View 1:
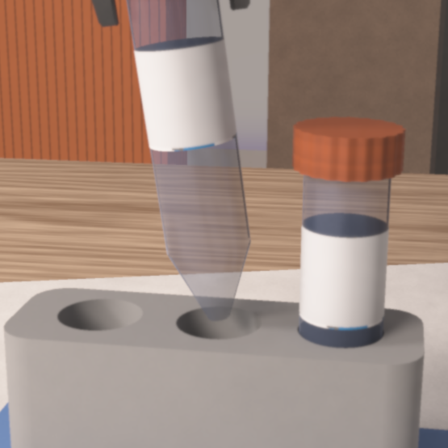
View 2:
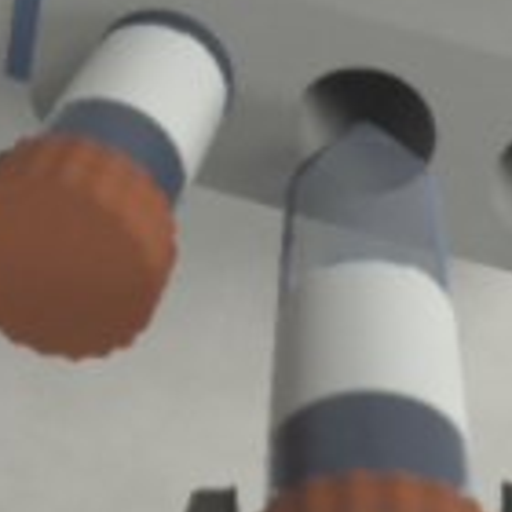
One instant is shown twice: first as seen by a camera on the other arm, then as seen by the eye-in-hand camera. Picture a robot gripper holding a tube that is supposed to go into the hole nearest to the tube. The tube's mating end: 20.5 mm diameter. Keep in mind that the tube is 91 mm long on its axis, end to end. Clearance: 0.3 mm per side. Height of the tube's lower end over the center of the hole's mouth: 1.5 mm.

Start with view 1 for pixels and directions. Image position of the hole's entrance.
[218, 322]
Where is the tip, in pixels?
[219, 316]
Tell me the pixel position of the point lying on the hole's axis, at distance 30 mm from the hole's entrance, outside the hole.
[219, 205]
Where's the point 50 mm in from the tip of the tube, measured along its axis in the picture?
[190, 118]
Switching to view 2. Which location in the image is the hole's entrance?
[363, 132]
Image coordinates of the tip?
[361, 137]
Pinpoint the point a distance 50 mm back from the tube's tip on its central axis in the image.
[365, 358]
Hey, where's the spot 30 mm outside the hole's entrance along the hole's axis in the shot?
[332, 248]
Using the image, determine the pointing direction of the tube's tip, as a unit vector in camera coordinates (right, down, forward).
[-0.07, -0.41, 0.91]
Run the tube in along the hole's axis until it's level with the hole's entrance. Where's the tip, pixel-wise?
[363, 132]
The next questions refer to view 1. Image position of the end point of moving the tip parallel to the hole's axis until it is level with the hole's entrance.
[219, 322]
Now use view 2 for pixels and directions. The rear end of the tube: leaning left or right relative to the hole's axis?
Right
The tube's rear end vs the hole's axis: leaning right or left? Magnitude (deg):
Right, 7.8°
